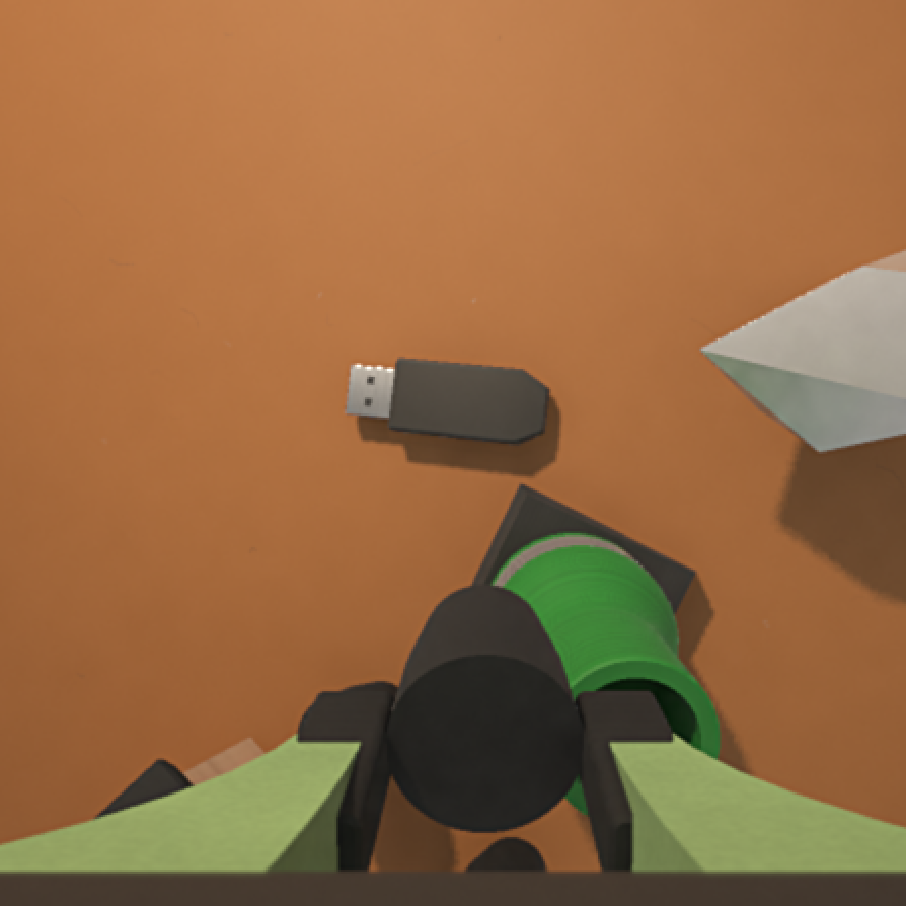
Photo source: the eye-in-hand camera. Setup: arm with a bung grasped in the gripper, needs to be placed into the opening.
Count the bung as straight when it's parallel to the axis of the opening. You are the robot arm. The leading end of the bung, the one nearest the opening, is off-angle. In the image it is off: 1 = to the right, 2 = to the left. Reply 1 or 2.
1
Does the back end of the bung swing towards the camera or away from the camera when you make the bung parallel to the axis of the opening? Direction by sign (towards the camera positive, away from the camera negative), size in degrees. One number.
6
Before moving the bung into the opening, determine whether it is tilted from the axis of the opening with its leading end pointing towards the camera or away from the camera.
towards
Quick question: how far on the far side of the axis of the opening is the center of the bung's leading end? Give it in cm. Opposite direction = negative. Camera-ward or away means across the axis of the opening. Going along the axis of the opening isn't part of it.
-2.32
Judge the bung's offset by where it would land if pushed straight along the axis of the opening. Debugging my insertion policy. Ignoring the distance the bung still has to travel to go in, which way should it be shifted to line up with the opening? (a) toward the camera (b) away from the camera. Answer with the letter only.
b
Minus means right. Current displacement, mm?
14.7 mm
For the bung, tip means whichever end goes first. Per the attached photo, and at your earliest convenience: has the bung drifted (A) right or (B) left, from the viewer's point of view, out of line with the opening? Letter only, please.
B
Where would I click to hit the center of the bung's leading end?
[483, 640]
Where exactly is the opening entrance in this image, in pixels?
[633, 744]
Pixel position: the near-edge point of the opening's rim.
[612, 681]
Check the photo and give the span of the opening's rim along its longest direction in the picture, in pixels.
137
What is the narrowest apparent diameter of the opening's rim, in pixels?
129
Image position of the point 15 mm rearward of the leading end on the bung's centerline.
[484, 696]
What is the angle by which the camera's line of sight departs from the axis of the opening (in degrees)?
27
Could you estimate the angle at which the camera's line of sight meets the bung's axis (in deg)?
24
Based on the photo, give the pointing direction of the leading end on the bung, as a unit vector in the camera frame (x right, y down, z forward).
[-0.01, -0.24, 0.97]
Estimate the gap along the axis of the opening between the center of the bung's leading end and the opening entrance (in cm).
0.57
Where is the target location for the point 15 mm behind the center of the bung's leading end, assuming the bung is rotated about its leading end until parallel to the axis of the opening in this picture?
[488, 680]
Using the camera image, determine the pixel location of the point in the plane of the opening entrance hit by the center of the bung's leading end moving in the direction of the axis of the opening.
[482, 628]
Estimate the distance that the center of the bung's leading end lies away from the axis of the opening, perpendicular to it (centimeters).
2.75
